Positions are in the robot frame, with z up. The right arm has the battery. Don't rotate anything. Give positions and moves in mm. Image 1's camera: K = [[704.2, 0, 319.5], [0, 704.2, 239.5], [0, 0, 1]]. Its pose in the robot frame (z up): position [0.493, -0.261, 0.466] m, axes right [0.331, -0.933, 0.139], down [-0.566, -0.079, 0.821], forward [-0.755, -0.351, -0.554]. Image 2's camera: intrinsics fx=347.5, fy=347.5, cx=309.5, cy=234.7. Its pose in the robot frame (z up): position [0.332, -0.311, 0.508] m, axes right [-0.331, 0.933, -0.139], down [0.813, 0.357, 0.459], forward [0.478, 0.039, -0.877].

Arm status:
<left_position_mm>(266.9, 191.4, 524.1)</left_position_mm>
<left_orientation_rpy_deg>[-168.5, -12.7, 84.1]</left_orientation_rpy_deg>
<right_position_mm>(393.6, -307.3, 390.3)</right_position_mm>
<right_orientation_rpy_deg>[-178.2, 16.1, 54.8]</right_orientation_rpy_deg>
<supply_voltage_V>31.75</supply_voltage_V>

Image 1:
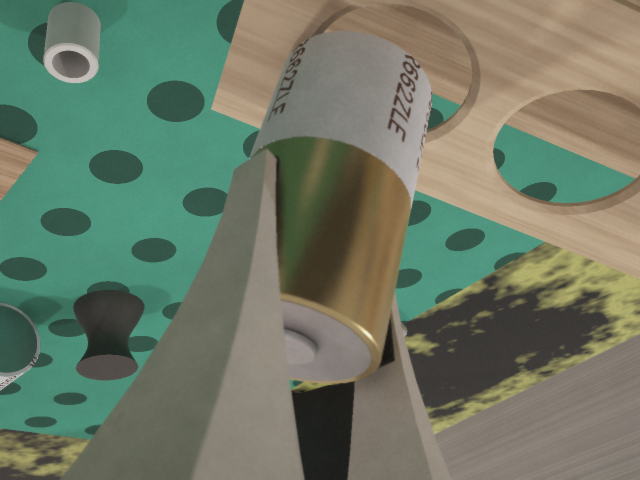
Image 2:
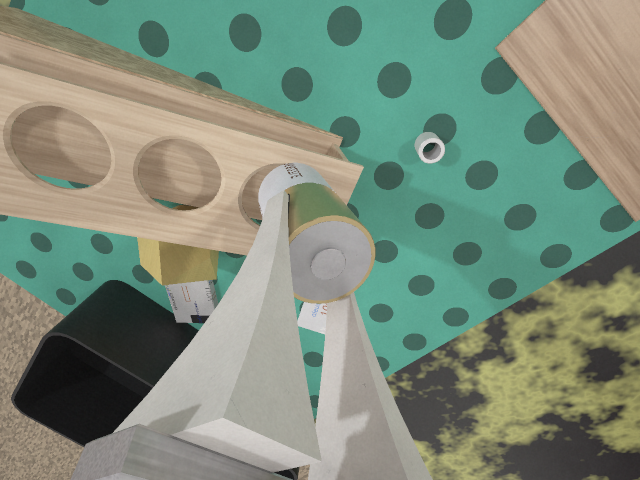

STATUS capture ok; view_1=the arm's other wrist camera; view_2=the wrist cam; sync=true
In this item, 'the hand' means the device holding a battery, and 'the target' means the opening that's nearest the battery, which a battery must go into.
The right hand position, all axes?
(393.6, -307.3, 390.3)
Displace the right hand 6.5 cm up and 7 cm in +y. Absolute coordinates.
(393.6, -237.3, 455.3)
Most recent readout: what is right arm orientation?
[-178.2, 16.1, 54.8]
